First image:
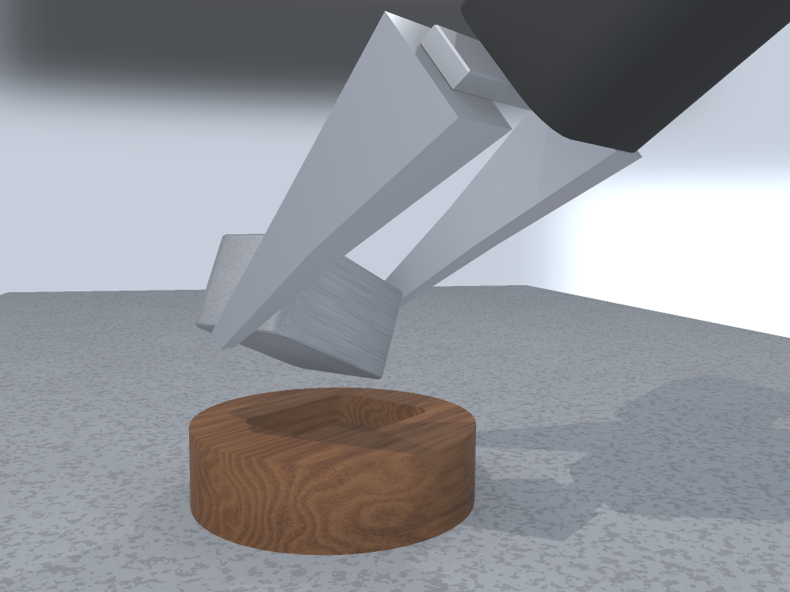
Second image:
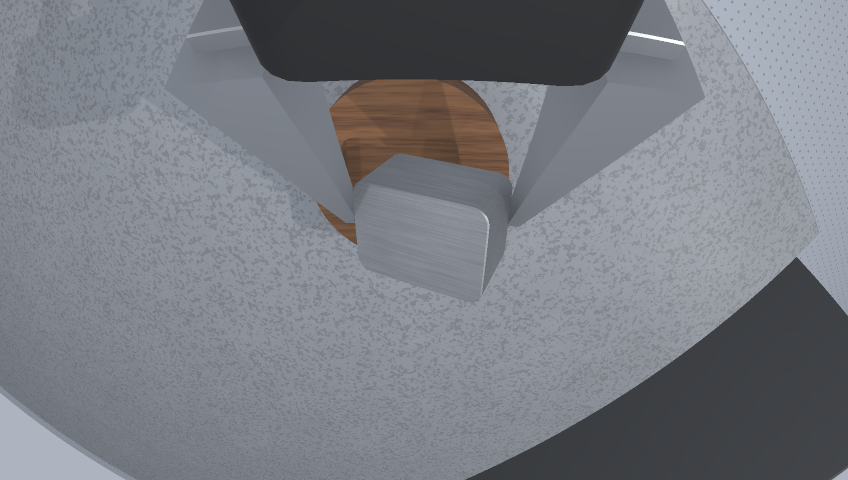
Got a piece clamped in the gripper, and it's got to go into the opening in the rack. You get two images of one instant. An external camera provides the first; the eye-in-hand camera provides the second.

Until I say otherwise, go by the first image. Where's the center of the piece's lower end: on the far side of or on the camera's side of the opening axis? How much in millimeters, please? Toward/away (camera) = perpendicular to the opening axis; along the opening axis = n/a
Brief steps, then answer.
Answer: The first image: leading end at (291, 353), opening at (338, 415)
The second image: leading end at (447, 206), opening at (399, 179)
Let g be the gap along the axis, d the offset away from the first image's camera, and s the offset to the right in the first image
s ≈ -17.1 mm
In the first image it looks 21.7 mm out along the axis: 0.97 g + 0.25 d + 0.01 s = 21.7
In the second image it looks 8.5 mm out along the axis: 0.43 g + 0.73 d - 0.53 s = 8.5
Solving: g = 26.8 mm, d = -16.6 mm
Answer: Camera's side, 16.6 mm
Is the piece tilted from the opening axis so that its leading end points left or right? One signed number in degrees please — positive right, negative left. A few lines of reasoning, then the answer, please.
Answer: Leading end at (291, 353)
20 mm back along its center line: (306, 299)
If it were straight, that would be at (290, 296)
The difference has a component of 15.0 px right
At about 2.86 px/mm, that's 15.0 / 2.86 = 5.2 mm
Its tail end leans asin(5.2 / 20) = 15° that way, so its leading end points left
Answer: -15
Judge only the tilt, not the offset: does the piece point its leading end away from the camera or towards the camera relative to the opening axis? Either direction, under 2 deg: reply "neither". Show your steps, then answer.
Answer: If it were straight, the piece would be seen about 80° from end-on
It's seen about 98° from end-on
Its tail end leans 98 - 80 = 18° away from the camera, so its leading end points towards the camera
Answer: Towards
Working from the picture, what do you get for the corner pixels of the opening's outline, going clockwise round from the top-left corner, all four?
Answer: (237, 421), (343, 393), (432, 409), (331, 444)
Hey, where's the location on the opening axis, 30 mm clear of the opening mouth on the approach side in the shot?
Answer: (338, 337)
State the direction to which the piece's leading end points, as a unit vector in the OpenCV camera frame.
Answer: [-0.24, 0.94, -0.24]
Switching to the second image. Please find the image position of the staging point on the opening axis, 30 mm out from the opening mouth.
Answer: (394, 207)
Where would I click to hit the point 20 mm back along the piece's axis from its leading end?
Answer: (429, 228)
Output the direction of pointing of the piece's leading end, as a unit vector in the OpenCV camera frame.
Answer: [0.44, -0.50, 0.75]
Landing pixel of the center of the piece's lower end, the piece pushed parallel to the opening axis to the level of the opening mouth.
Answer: (446, 181)
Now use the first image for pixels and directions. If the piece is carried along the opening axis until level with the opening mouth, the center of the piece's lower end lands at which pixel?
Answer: (291, 428)
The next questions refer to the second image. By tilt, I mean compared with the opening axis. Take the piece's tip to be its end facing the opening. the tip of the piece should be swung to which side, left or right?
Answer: left
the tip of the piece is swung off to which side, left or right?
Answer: right
